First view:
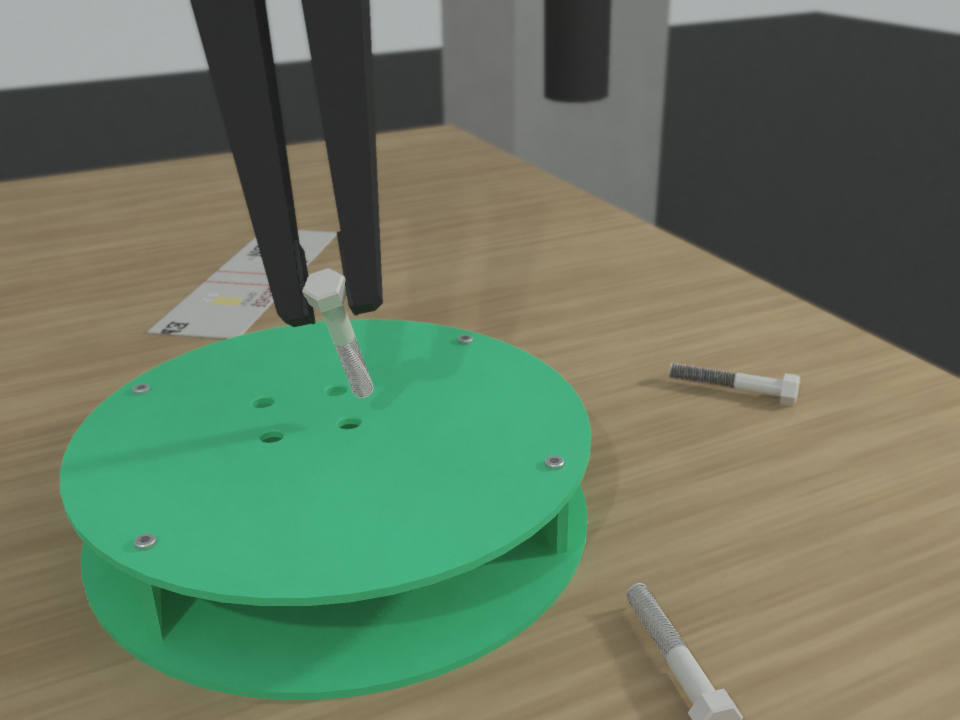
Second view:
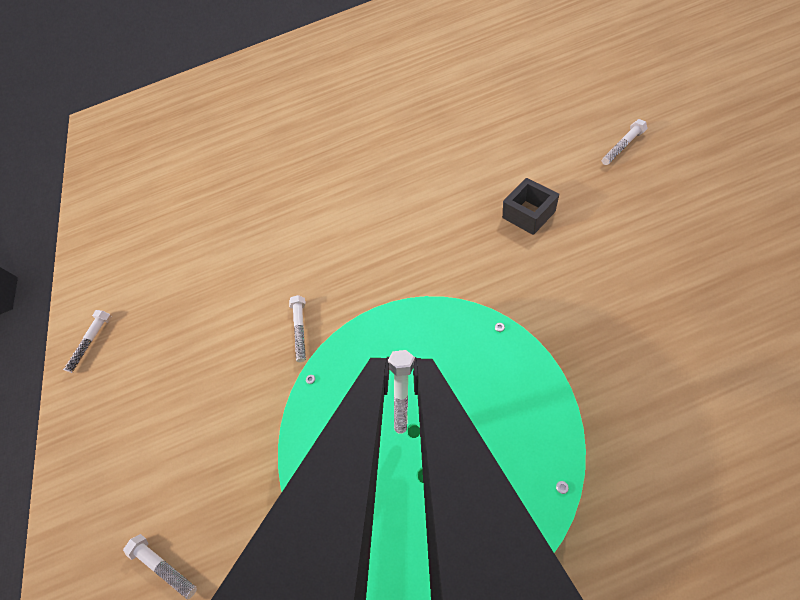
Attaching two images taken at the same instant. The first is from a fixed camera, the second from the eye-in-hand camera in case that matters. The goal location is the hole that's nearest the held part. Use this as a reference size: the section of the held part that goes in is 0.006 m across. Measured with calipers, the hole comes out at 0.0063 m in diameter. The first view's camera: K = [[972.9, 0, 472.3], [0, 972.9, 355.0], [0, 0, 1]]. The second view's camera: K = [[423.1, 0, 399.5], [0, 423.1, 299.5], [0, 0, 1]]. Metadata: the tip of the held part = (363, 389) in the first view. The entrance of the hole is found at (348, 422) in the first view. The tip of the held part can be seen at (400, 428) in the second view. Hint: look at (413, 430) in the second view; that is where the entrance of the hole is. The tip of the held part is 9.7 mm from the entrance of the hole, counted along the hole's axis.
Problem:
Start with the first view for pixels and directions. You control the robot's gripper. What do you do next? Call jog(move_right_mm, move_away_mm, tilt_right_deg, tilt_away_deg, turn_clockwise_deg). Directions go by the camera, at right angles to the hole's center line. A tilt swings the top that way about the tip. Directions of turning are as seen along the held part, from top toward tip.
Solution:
jog(-4.7, -0.6, 10, 24, 0)
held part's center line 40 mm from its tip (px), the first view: (327, 293)
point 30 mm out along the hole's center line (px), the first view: (340, 325)
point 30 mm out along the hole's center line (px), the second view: (403, 414)
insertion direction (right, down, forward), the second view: [0.16, 0.49, 0.86]
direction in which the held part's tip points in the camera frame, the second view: [-0.01, 0.80, 0.59]
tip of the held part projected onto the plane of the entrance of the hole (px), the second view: (403, 433)
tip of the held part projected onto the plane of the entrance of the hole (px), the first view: (365, 420)
